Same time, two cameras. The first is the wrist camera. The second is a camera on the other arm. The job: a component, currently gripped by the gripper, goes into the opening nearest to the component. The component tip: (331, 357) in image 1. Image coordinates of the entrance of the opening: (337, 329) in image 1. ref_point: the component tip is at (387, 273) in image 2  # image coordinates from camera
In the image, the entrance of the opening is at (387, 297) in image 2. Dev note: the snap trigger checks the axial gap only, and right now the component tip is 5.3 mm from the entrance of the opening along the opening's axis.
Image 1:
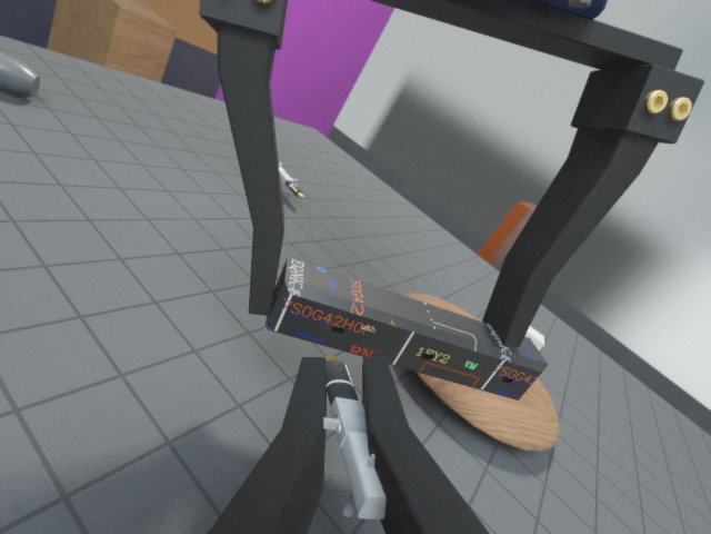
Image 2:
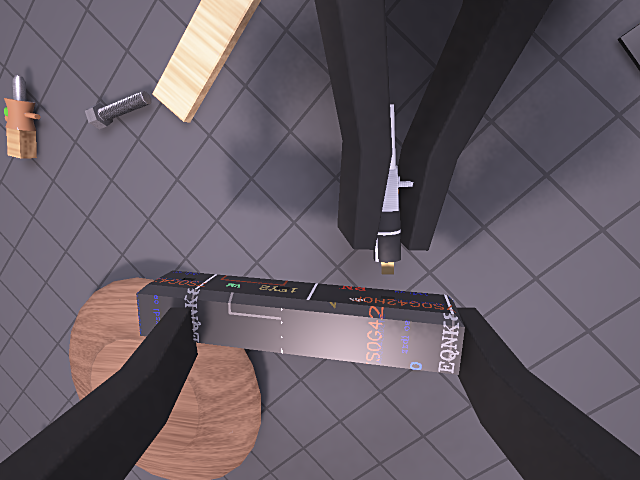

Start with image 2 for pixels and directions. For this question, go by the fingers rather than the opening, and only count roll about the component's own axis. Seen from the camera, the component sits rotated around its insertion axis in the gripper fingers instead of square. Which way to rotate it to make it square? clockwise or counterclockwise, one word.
counterclockwise
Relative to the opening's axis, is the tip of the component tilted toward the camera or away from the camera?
Away
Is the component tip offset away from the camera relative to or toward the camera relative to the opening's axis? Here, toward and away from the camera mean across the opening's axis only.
Away
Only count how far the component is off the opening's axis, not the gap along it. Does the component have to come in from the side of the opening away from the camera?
Yes
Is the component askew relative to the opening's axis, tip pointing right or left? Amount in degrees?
Right, 6°
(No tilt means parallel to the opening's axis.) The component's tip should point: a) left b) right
a
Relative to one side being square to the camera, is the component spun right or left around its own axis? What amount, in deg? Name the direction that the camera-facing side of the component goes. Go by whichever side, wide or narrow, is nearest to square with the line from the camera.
Hard to tell from this view: somewhere between 30° left and 8° right. A closer look or another angle would help.
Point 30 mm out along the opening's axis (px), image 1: (343, 411)
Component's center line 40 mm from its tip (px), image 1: (366, 475)
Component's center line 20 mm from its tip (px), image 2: (385, 208)
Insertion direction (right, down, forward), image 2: [-0.03, 0.97, 0.24]
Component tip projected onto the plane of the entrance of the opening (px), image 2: (386, 289)
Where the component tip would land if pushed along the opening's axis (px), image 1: (330, 345)
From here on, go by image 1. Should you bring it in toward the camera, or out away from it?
In toward the camera
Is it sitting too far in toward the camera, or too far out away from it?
Too far out away from it
